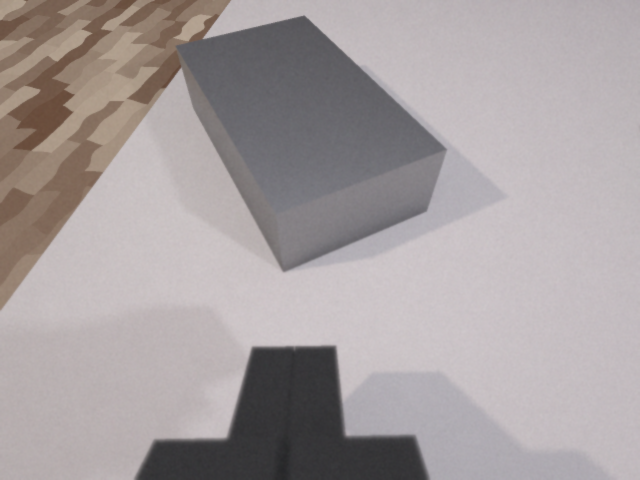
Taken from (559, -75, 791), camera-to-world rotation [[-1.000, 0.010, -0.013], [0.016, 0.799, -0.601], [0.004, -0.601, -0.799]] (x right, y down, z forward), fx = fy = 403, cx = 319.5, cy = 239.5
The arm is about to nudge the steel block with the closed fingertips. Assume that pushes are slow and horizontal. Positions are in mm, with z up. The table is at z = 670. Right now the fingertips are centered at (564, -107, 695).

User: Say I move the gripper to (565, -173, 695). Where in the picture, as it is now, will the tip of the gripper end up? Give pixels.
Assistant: (296, 178)

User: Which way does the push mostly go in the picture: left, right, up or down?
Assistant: up

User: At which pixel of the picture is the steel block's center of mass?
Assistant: (295, 124)

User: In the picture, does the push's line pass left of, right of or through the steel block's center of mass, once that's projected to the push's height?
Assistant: Through it

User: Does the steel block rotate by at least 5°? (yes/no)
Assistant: no

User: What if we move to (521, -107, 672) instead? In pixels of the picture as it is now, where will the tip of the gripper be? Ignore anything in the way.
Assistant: (451, 399)
